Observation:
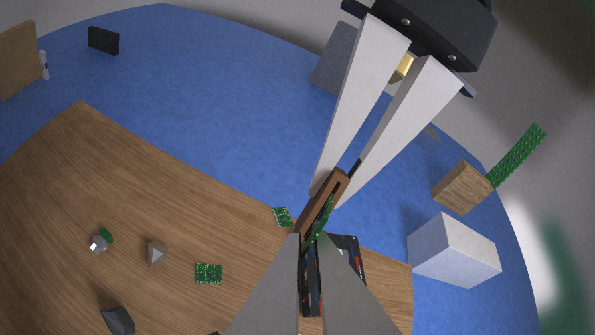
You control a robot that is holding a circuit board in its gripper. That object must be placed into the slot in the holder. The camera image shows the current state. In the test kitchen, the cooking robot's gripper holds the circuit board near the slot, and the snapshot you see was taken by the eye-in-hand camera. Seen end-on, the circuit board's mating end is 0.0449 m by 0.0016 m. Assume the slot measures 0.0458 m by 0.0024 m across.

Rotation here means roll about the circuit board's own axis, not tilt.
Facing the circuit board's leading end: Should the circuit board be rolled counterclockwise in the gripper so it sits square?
no
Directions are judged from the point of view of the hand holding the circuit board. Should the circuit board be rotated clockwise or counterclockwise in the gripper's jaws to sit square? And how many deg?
30 degrees counterclockwise
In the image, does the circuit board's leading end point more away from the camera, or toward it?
away
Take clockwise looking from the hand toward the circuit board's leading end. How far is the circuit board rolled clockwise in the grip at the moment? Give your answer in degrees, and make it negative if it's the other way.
30
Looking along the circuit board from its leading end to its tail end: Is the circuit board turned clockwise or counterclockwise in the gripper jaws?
counterclockwise
